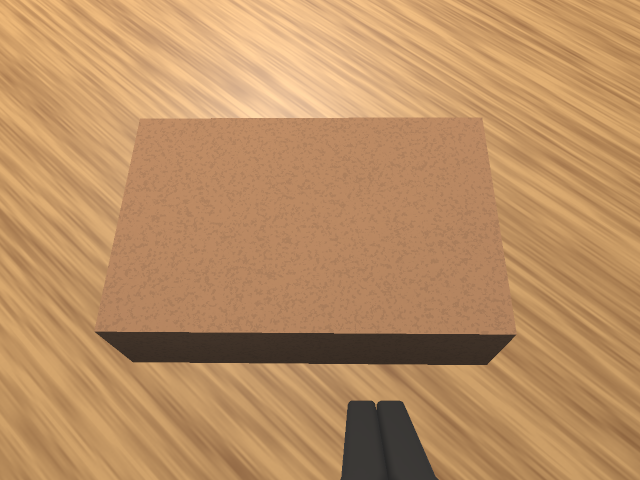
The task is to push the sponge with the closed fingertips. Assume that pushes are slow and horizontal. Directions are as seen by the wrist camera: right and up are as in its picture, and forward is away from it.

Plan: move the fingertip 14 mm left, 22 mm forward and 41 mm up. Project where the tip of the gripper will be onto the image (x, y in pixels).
[316, 261]

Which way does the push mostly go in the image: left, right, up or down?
up

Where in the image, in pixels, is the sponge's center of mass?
[308, 238]

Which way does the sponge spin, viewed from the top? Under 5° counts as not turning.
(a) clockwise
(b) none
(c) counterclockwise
b
